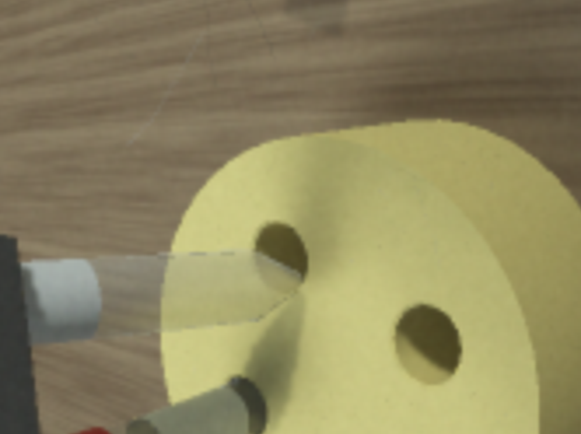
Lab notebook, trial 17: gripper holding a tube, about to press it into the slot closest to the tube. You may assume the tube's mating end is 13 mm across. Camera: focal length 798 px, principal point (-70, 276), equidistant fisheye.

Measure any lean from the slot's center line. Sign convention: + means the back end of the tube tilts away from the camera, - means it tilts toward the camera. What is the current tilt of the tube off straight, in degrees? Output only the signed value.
+6
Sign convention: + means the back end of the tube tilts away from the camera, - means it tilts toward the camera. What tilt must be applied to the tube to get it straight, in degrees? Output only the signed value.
-6
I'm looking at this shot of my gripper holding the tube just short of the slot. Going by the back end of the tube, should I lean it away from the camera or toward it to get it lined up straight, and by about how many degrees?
Toward the camera, 6°
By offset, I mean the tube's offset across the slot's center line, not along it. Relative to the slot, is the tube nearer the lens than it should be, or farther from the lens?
Nearer
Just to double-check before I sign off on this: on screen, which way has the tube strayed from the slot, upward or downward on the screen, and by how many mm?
Downward, 5.2 mm
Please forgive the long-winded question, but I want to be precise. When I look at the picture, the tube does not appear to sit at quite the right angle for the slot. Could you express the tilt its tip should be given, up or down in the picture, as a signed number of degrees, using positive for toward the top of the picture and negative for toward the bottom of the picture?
+9°
